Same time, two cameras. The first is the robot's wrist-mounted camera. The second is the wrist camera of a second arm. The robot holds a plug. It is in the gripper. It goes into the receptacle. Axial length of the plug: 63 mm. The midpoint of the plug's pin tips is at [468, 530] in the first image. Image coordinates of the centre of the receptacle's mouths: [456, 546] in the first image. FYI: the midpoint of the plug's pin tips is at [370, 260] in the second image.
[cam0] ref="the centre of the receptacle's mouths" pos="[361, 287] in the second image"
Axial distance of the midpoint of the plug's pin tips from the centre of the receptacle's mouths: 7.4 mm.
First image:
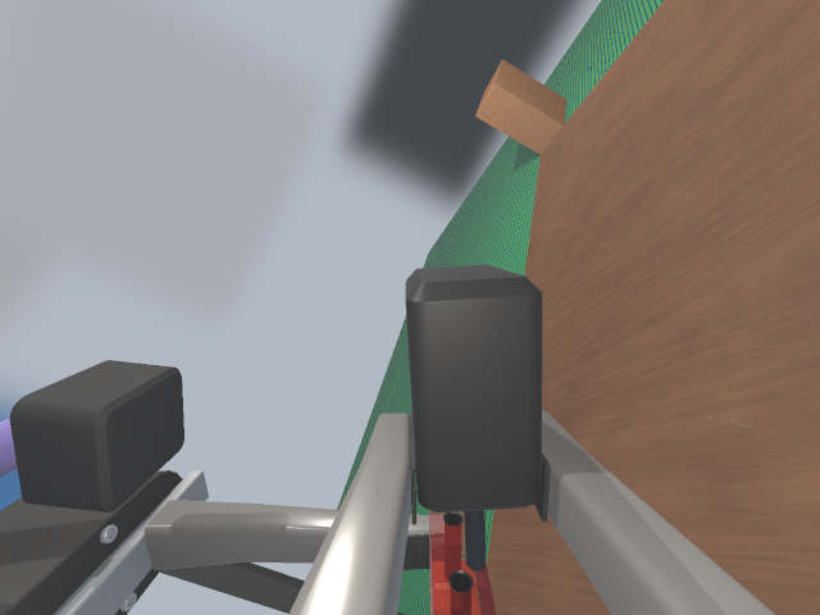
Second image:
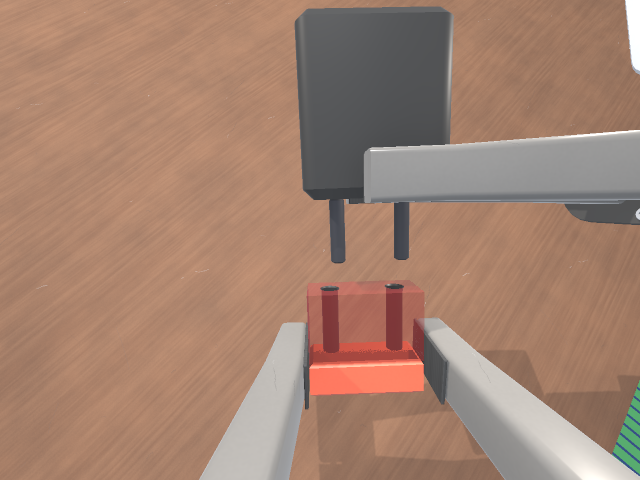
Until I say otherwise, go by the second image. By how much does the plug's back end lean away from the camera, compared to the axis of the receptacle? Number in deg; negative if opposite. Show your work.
Tip at [370, 260]
50 mm back along its center line: [367, 81]
If it were straight, that would be at [368, 84]
The difference has a component of 3.2 px nearer to the camera
At about 1.51 px/mm, that's 3.2 / 1.51 = 2.1 mm
Its back end leans asin(2.1 / 50) = 2° that way, so its tip points further from the camera
Answer: -2
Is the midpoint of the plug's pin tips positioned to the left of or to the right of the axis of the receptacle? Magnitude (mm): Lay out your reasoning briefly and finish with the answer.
Tip at [370, 260], receptacle at [361, 287]
Gap along the axis ≈ 7.4 mm
Pushed straight in, it lands at [370, 284]
Its miss has a component of 8.3 px to the right
Scale that way ≈ 3.39 px/mm
Offset = 8.3 / 3.39 = 2.4 mm
Answer: 2.4 mm right
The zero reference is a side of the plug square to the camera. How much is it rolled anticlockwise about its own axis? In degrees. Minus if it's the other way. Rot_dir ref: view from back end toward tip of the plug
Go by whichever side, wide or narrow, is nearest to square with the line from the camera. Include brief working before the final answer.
Across its tip, its midline runs from [331, 262] to [408, 258]
Square to the camera, that would run from [331, 260] to [410, 260]
So it's rolled about 12° anticlockwise
Answer: +12
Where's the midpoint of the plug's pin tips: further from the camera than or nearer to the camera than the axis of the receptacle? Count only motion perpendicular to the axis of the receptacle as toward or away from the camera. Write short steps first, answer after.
The second image: tip at [370, 260], receptacle at [361, 287]
The first image: tip at [468, 530], receptacle at [456, 546]
Let g be the gap along the axis, d the offset away from the second image's camera, and s the offset to the right in the second image
s ≈ 2.5 mm
In the second image it looks 7.9 mm out along the axis: 0.96 g + 0.28 d = 7.9
In the first image it looks 2.9 mm across the axis (right is positive): 1.0 d - 0.06 s = 2.9
Solving: g = 7.3 mm, d = 3.0 mm
Answer: further
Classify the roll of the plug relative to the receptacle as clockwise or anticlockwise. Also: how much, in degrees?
2 degrees anticlockwise
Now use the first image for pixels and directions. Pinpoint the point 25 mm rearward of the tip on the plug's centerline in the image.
[465, 435]
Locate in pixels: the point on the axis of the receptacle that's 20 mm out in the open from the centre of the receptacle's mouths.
[457, 476]
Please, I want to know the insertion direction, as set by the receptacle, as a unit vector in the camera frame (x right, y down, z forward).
[0.02, 0.98, 0.19]
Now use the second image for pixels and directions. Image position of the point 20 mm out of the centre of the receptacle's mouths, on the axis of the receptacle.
[361, 219]
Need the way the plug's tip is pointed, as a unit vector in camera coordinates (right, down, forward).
[0.04, 0.99, 0.16]
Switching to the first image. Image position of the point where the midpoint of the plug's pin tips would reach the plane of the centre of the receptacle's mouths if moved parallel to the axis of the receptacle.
[468, 556]
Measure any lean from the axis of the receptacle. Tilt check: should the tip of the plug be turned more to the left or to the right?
left
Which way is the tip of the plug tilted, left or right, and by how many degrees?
Right, 2 degrees
